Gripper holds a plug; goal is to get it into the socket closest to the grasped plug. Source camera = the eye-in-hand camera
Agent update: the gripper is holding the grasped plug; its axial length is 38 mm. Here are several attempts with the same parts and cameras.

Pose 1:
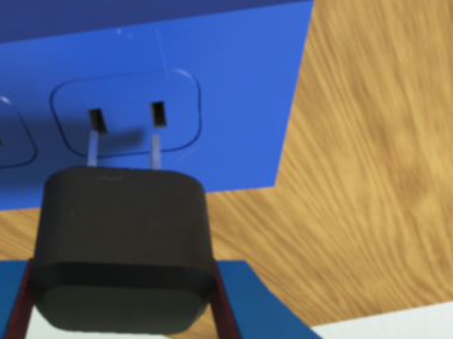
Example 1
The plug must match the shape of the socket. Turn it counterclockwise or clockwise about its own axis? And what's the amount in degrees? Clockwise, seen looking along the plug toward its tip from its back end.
Counterclockwise, 13 degrees

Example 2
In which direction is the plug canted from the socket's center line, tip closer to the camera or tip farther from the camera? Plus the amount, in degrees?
Farther, 4 degrees

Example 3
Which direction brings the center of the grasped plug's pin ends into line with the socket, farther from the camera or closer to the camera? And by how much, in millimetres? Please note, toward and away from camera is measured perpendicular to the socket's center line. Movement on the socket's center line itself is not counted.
Closer, 4 mm
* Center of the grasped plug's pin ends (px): [123, 142]

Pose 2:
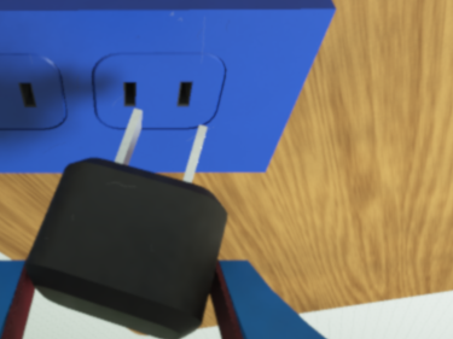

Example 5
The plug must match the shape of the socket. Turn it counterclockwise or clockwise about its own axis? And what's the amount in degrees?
0 degrees

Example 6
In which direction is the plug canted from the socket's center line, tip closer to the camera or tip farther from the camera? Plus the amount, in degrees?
Closer, 9 degrees

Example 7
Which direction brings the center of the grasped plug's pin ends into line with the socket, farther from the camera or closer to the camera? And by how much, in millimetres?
Farther, 8 mm
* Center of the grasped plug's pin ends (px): [169, 124]

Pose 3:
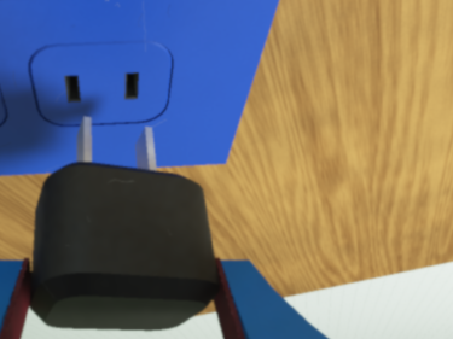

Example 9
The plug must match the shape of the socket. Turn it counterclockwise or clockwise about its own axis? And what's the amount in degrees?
Counterclockwise, 17 degrees

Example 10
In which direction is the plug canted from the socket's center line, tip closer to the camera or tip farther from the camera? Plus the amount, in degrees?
Closer, 2 degrees

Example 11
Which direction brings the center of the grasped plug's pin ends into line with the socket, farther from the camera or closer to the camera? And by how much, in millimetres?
Closer, 1 mm
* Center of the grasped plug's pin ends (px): [114, 130]
